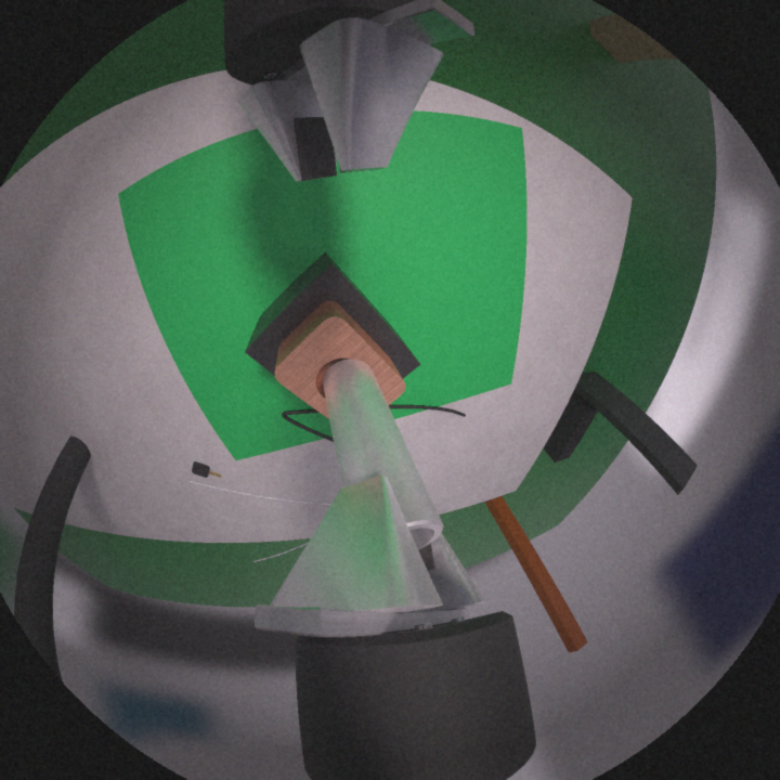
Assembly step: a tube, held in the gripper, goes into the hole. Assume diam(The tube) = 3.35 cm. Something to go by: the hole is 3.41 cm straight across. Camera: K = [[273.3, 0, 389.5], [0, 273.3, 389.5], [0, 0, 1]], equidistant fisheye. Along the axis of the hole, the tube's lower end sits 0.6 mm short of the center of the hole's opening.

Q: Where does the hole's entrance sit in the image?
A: (341, 381)
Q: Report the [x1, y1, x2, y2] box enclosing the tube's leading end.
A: [323, 359, 373, 402]
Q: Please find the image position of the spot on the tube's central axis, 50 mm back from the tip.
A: (365, 435)
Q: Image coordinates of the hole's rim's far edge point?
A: (347, 401)
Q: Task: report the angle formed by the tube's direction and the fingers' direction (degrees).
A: 12°
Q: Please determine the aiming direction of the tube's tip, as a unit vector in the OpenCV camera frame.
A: [-0.29, -0.58, 0.77]
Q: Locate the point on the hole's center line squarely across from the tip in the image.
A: (342, 381)
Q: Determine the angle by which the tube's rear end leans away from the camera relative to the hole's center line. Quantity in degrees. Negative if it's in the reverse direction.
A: 1
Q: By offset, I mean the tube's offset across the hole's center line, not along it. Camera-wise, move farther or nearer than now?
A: Nearer
